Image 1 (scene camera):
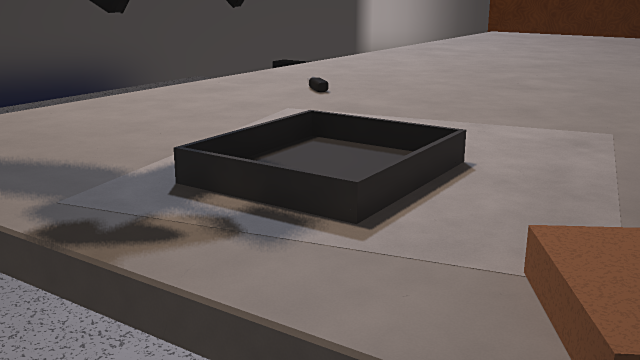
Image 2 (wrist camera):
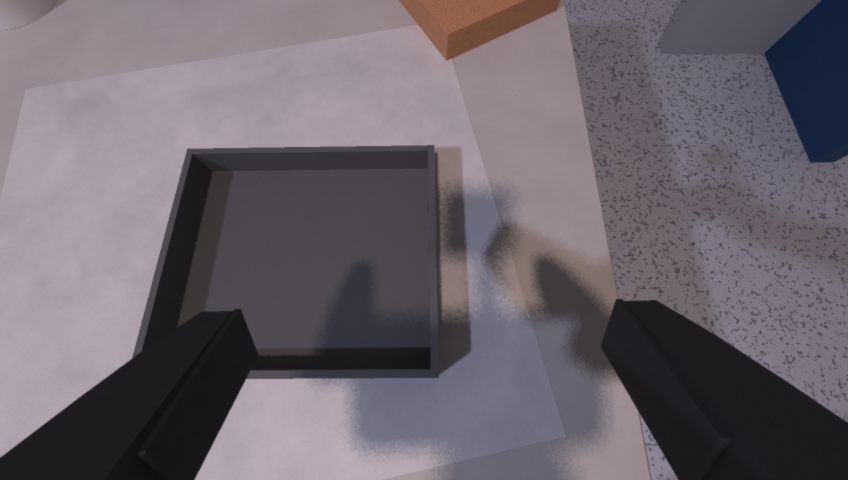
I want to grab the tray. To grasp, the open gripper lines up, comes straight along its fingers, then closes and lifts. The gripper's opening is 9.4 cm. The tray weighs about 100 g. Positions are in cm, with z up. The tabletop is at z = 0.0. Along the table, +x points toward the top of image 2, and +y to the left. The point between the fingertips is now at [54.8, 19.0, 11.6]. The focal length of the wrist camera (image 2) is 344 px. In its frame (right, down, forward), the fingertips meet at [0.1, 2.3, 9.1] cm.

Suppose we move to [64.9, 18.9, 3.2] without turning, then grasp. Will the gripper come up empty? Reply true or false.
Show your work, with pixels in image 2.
Open fingertips: [350, 167] and [508, 163]
Their height above the table: 3.2 cm
Way in: clear.
Between the pads: nothing. They close 0.2 cm short of it.
Answer: true

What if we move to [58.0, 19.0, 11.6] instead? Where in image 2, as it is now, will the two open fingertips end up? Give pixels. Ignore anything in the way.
[269, 219] and [587, 210]

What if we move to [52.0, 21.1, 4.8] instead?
[268, 412] and [490, 407]

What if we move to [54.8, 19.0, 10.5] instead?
[268, 335] and [588, 327]

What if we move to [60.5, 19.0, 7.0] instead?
[322, 208] and [534, 203]

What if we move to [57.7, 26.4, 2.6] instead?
[205, 290] and [378, 285]

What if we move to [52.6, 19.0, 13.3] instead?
[190, 440] and [668, 429]

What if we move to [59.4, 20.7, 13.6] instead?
[175, 141] and [543, 130]

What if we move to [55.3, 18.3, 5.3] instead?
[337, 332] and [551, 326]
